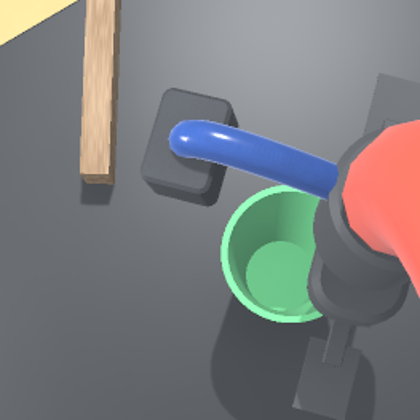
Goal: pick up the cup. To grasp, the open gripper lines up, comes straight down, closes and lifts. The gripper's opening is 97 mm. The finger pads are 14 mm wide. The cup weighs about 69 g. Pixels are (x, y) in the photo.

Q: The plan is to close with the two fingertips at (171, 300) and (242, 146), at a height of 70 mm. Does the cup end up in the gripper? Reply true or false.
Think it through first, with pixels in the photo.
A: Way in: clear.
Between the pads: nothing. They close 6 mm to the side of it.
Answer: false
